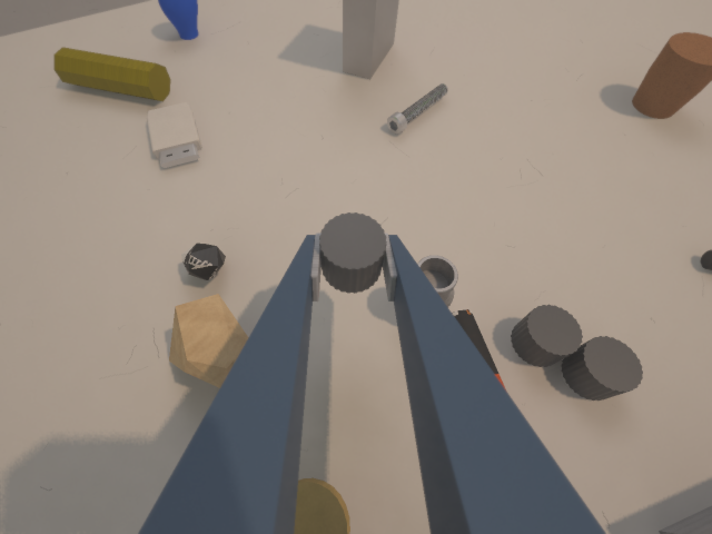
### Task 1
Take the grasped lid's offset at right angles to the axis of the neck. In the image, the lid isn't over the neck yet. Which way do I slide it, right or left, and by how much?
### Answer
Right, 31.9 mm

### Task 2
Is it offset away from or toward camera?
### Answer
Toward
